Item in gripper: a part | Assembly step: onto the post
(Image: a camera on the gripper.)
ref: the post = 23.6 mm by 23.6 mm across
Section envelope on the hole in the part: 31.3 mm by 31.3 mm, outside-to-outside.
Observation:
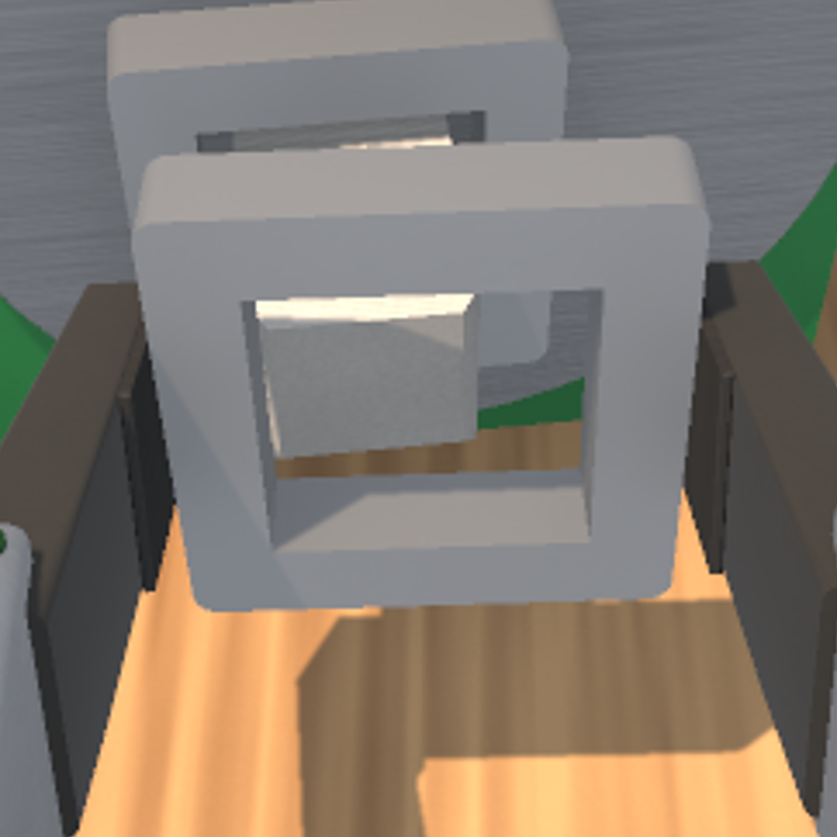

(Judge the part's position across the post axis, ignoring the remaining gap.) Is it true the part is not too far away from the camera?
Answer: Yes
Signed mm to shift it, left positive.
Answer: 5.9 mm
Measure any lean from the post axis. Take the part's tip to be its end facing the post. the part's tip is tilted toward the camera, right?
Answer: no
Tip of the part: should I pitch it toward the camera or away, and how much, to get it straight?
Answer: Toward, 7°
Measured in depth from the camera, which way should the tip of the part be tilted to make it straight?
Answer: Toward the camera
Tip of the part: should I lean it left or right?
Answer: Left.
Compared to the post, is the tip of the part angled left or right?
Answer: Right.
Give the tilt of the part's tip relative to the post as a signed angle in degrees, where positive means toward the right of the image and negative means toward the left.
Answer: +5°
